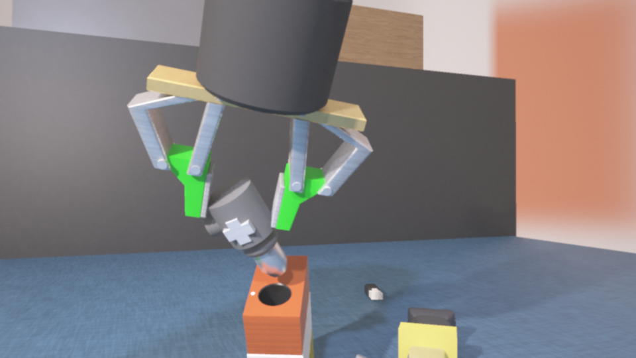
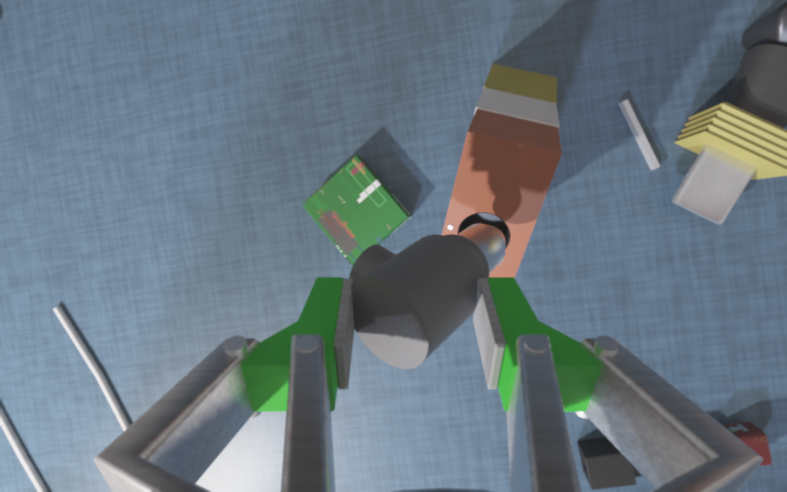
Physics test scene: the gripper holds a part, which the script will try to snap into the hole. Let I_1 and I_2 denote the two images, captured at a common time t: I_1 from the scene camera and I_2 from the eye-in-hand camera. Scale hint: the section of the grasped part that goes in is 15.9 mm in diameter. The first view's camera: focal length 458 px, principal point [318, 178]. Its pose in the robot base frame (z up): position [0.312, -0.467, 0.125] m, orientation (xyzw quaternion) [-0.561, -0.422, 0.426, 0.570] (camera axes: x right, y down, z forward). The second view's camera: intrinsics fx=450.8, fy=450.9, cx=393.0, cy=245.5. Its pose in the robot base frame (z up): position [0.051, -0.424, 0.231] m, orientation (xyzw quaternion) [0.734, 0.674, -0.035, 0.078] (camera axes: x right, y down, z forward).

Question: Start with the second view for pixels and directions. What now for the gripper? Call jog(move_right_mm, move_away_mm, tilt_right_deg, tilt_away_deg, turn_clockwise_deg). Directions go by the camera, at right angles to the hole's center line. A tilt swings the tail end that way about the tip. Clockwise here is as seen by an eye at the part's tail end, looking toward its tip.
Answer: jog(-3.0, 5.8, 24, 1, 0)
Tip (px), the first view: [278, 270]
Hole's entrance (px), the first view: [274, 294]
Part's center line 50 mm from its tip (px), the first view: [233, 201]
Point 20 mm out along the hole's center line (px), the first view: [272, 265]
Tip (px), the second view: [491, 239]
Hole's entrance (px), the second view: [483, 235]
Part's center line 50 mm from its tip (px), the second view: [399, 312]
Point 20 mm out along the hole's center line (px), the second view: [477, 265]
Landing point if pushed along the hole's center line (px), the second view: [494, 223]
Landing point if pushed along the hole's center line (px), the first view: [280, 287]
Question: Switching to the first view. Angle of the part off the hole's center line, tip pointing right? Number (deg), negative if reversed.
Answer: 24
